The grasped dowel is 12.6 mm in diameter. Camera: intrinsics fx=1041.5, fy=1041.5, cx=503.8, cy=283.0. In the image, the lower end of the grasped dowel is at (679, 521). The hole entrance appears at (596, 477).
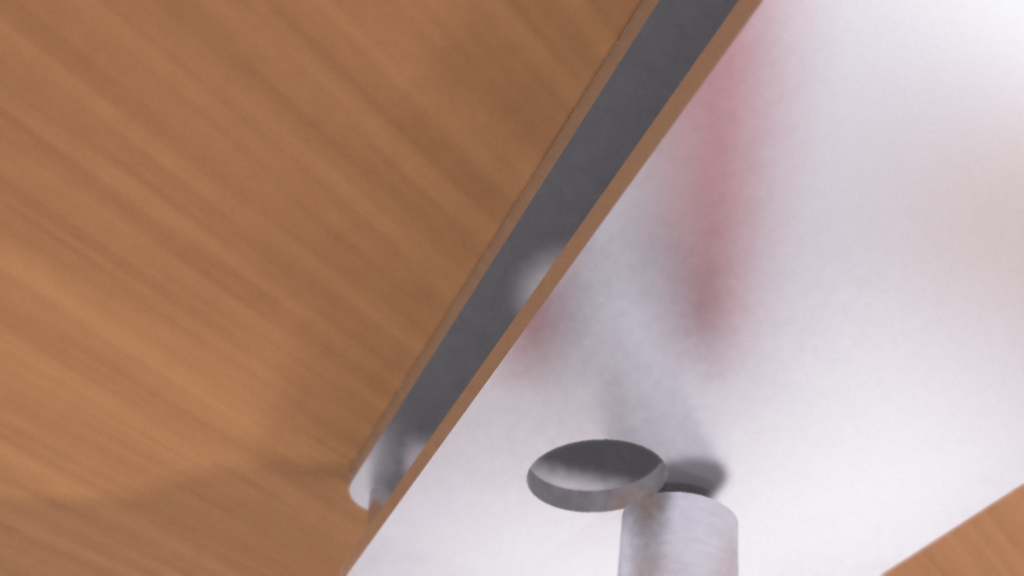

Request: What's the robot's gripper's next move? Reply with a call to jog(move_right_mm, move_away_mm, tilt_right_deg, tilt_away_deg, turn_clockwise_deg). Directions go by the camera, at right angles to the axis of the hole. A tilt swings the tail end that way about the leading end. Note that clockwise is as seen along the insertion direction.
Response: jog(-8.3, -7.3, 9, 1, 0)
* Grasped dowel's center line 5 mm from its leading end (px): (678, 564)
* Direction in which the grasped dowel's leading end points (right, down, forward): [0.14, -0.75, 0.65]
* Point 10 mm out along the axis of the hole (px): (603, 565)
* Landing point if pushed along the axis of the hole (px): (677, 505)
